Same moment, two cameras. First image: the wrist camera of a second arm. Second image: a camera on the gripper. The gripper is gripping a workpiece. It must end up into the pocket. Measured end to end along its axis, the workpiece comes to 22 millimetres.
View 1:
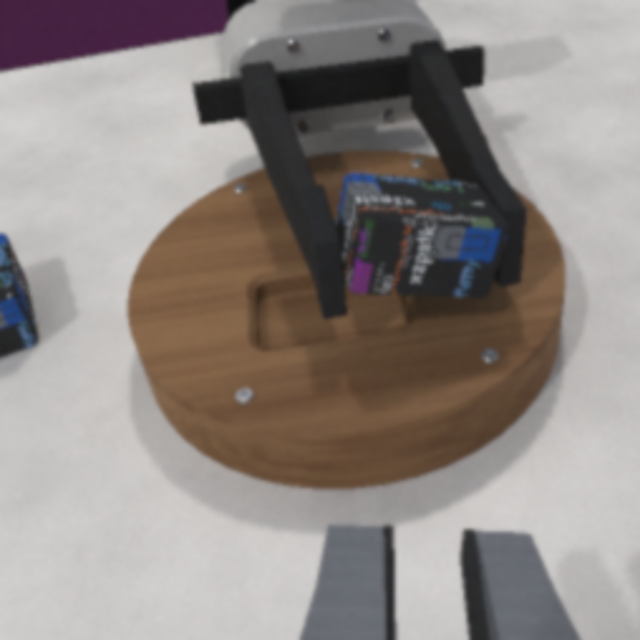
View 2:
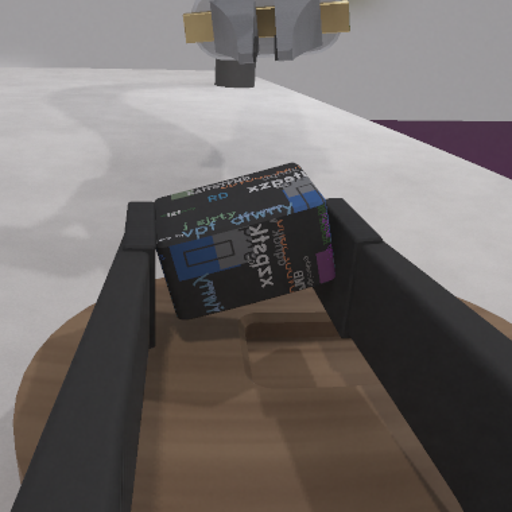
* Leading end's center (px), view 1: (408, 270)
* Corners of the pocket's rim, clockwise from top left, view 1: (253, 278), (394, 256), (413, 323), (256, 349)
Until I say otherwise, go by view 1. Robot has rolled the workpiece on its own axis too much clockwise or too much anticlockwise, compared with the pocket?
anticlockwise
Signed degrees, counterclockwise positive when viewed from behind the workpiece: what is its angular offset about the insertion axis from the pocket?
+4
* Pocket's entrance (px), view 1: (329, 299)
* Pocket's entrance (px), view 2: (334, 345)
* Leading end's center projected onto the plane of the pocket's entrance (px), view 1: (411, 311)
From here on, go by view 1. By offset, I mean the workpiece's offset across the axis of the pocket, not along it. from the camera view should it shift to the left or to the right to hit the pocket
to the left
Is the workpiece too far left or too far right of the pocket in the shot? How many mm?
Right, 22.7 mm
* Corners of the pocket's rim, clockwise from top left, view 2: (243, 315), (394, 313), (434, 373), (255, 383)
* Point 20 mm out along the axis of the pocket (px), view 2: (347, 274)
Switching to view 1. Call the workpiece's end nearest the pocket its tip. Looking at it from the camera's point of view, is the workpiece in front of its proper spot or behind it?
front
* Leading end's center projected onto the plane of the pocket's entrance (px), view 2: (244, 325)
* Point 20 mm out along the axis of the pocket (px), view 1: (322, 244)
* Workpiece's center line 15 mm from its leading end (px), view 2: (238, 224)
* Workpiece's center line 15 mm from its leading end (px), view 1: (420, 221)
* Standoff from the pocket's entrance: 14.9 mm
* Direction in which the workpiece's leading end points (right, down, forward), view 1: [-0.20, 0.86, 0.47]
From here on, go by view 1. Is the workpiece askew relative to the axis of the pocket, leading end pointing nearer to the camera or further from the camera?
Nearer
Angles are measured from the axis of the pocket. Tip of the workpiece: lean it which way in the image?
Right
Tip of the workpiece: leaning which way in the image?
Left
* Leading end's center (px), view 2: (249, 275)
